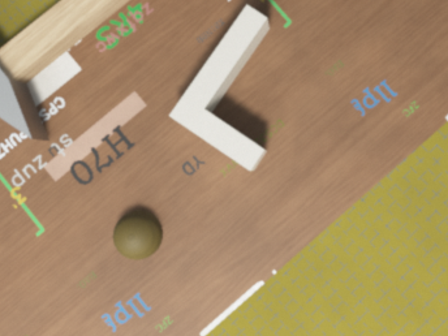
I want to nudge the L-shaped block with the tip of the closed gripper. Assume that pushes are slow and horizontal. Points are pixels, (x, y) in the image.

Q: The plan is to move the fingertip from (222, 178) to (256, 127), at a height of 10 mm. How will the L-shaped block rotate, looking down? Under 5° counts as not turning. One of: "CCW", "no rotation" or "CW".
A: CCW

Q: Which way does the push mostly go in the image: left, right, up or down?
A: up
